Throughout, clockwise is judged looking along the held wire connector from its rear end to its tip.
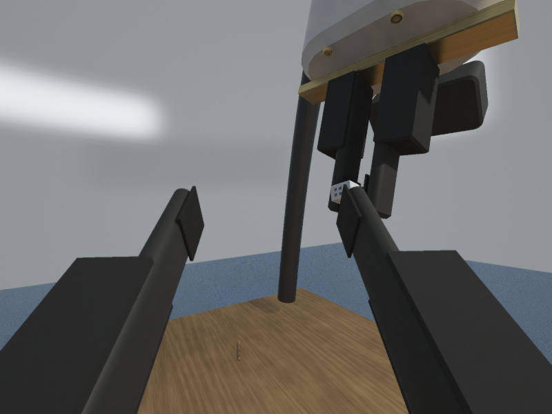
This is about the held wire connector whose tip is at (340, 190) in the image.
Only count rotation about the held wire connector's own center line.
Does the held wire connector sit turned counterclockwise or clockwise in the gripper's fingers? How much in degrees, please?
15° clockwise
